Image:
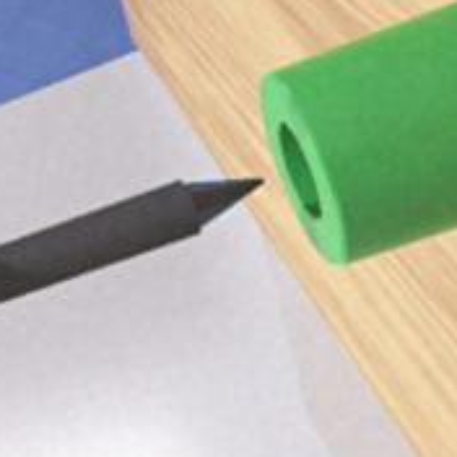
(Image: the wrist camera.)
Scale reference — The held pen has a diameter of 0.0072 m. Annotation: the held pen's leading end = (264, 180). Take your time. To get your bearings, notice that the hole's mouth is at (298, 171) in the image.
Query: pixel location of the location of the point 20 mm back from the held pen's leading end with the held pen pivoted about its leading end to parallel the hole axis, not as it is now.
(100, 238)

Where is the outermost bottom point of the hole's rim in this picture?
(317, 220)

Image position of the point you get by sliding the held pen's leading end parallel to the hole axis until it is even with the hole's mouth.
(305, 165)

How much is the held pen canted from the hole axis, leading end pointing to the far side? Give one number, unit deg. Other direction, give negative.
0.0

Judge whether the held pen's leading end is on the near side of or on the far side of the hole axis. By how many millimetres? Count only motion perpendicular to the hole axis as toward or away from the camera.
4.7 mm to the near side

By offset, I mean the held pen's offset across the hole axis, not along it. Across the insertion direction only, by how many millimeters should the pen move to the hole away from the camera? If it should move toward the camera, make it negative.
+4.7 mm

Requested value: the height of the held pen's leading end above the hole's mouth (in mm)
4.8

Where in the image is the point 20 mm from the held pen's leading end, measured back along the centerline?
(100, 238)

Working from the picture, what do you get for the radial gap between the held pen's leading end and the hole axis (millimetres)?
4.7
